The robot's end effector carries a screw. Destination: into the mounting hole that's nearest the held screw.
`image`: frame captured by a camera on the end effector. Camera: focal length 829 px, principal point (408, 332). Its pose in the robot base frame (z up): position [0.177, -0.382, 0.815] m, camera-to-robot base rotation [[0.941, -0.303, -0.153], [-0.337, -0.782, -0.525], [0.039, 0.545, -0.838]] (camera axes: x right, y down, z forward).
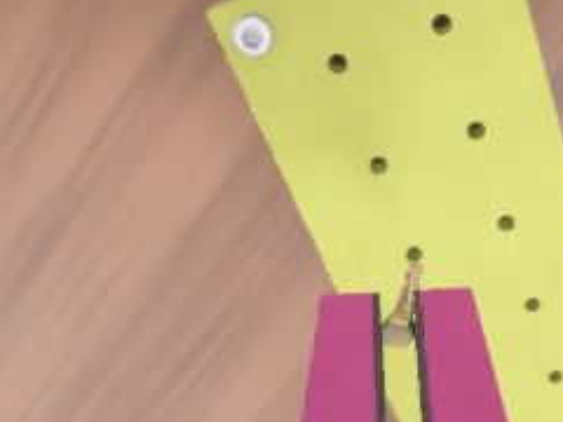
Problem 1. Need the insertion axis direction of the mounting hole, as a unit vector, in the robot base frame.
[0.00, 0.00, -1.00]
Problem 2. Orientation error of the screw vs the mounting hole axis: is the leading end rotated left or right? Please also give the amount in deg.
Right, 11°
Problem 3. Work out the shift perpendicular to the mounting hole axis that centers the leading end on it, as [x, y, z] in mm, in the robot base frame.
[-1.1, -3.4, 0.0]
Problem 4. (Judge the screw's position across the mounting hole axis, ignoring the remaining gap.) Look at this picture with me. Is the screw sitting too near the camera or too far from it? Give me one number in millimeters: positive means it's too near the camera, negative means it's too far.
+4 mm
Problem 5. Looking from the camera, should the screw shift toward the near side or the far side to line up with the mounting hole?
Far side
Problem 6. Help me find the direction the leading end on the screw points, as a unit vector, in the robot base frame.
[0.18, -0.06, -0.98]
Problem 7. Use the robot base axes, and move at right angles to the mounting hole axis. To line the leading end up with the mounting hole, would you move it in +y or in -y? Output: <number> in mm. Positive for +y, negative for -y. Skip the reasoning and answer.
-3
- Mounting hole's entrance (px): (414, 254)
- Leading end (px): (416, 269)
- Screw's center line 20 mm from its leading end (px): (397, 334)
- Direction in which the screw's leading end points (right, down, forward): [0.15, -0.54, 0.83]
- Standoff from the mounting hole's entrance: 12 mm
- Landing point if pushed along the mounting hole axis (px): (413, 236)
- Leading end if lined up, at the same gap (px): (417, 287)
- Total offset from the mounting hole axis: 4 mm
